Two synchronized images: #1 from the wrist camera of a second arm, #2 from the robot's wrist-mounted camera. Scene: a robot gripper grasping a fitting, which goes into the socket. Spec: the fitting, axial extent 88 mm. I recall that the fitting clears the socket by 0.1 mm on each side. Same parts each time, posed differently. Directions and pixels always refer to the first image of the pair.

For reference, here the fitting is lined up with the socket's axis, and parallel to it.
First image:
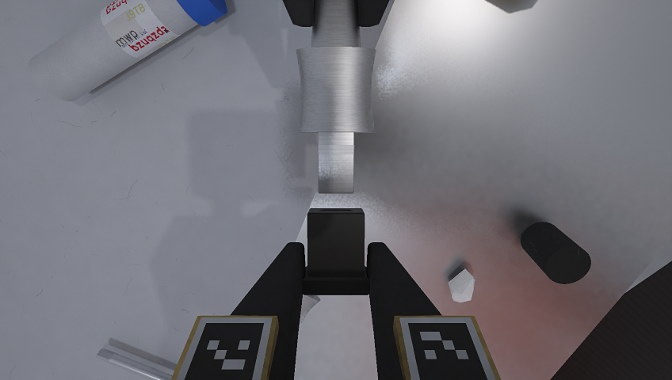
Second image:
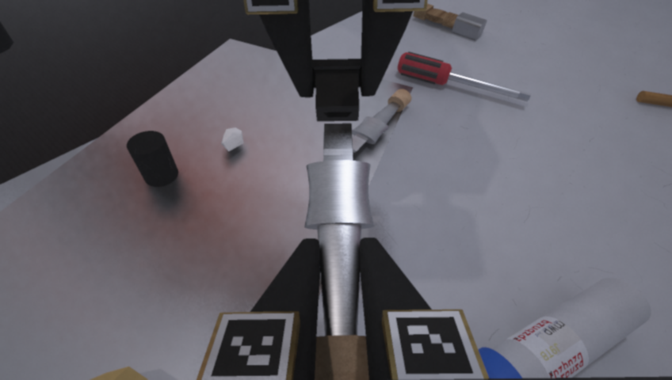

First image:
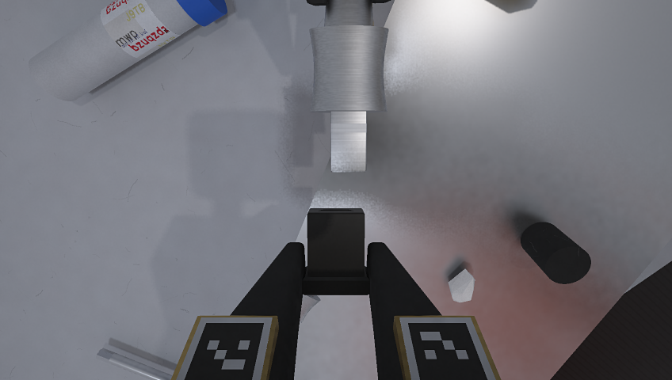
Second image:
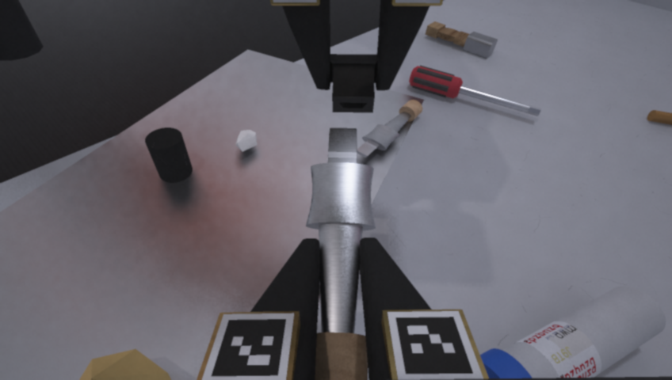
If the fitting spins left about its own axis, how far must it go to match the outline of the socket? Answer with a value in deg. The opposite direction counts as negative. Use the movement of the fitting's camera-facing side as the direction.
-1
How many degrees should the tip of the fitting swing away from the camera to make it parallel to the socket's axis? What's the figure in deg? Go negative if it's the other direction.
0
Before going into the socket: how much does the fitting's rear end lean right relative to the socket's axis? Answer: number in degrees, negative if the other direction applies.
0
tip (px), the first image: [348, 171]
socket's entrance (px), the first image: [335, 210]

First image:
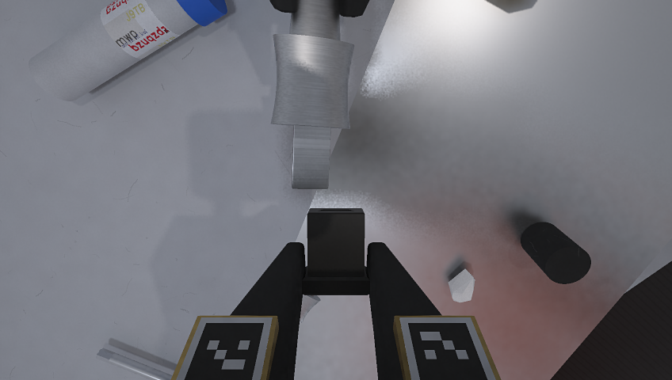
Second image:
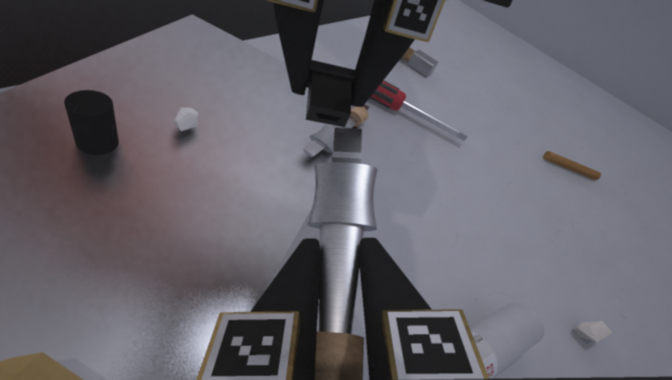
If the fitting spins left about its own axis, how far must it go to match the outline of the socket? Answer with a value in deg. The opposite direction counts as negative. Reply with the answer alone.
16
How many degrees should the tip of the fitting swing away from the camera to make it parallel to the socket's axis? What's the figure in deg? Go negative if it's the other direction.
-1
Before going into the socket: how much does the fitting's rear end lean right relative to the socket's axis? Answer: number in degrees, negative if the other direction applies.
3
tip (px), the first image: [309, 188]
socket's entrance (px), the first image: [335, 210]

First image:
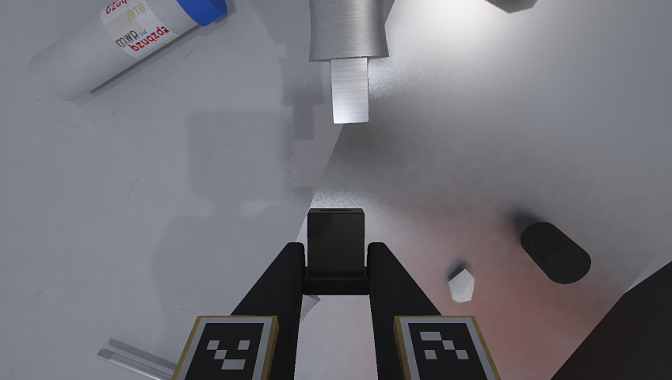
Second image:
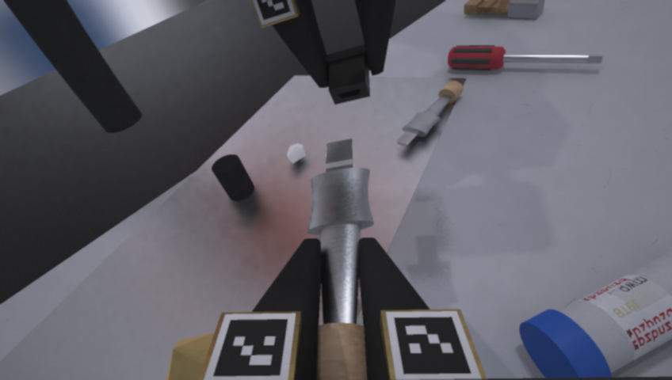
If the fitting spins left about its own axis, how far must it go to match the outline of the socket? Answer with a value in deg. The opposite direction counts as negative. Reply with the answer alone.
-3
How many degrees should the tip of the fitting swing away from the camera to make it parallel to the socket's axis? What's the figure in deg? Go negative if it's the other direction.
-7
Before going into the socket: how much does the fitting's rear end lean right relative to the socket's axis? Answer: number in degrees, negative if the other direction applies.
-3
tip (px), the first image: [351, 122]
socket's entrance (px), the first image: [335, 210]

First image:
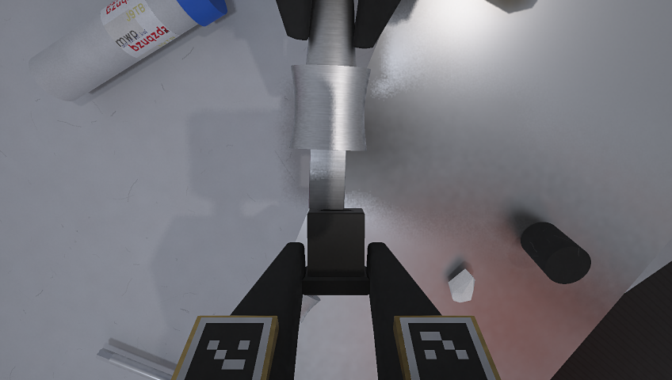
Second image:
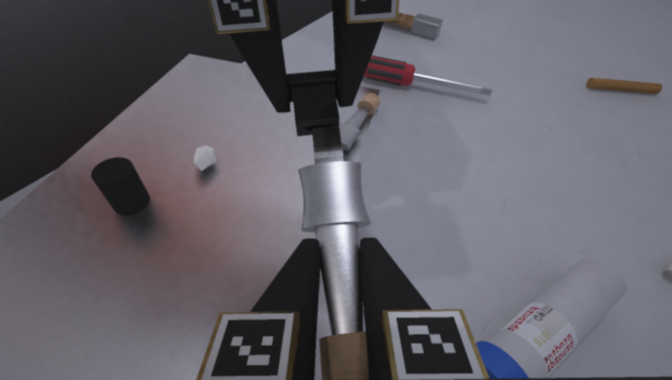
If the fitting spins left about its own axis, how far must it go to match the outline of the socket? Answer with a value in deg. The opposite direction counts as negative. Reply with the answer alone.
2
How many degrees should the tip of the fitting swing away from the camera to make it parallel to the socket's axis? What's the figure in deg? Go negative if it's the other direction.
-2
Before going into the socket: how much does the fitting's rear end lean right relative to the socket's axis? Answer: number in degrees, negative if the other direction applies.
2
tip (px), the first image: [326, 208]
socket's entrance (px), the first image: [335, 210]

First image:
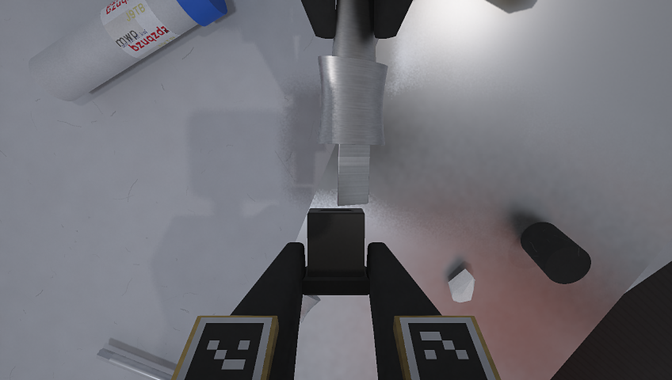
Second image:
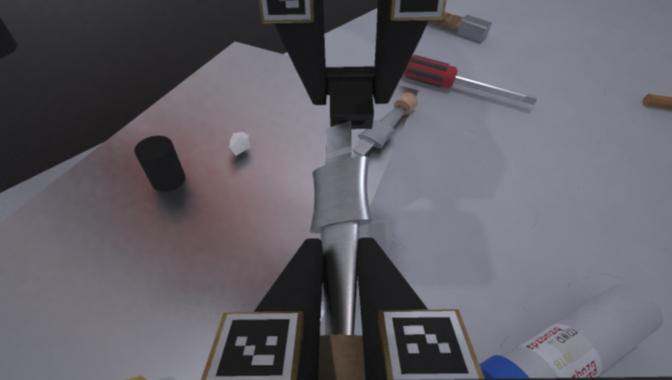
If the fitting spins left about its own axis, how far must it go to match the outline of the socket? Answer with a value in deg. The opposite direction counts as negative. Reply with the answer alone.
28
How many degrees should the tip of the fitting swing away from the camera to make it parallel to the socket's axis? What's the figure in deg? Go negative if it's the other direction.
-1
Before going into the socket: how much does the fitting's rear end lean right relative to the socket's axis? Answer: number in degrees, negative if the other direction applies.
1
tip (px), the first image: [351, 204]
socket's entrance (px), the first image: [335, 210]
